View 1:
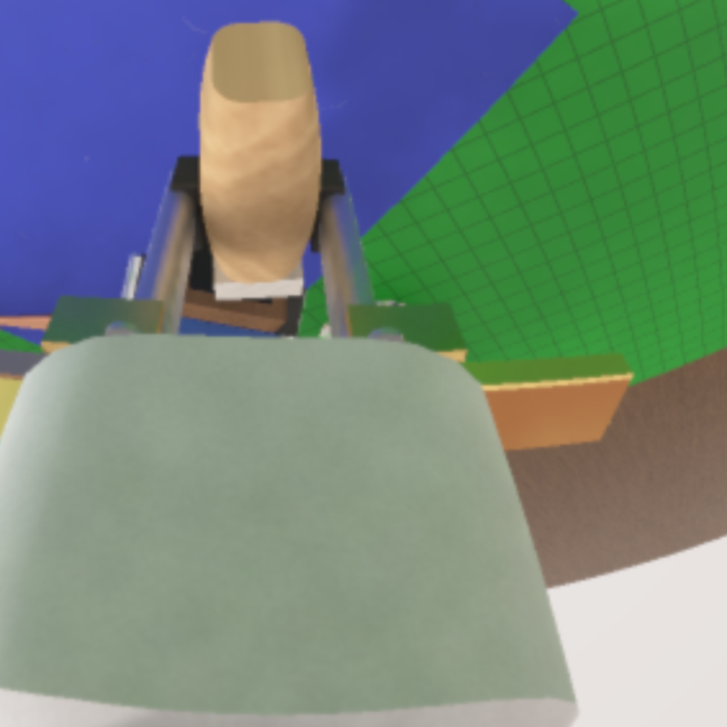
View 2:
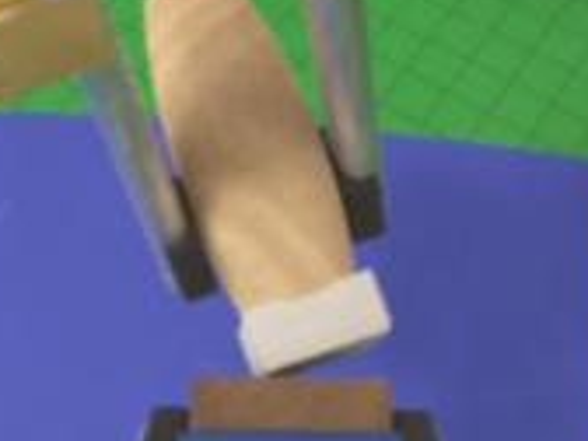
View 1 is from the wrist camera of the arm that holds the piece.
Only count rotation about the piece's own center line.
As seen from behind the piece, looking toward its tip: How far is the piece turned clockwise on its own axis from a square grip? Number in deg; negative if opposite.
-5
